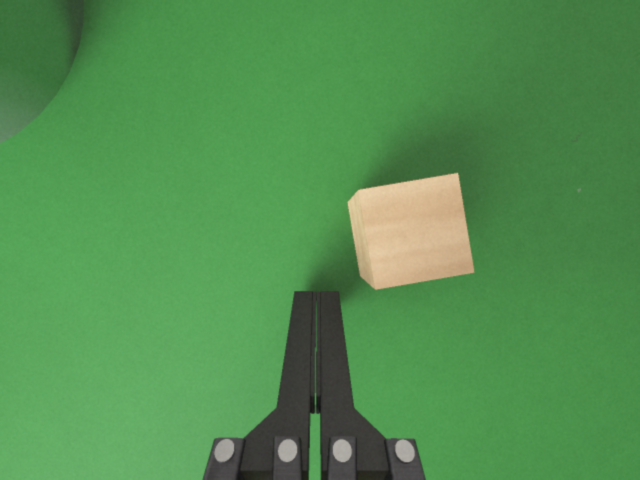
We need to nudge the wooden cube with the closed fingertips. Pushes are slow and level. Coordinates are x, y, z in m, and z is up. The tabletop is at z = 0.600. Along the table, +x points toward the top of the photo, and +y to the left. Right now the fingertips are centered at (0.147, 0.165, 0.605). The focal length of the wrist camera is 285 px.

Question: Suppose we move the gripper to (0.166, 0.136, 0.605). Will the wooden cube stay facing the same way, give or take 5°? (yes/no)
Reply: no
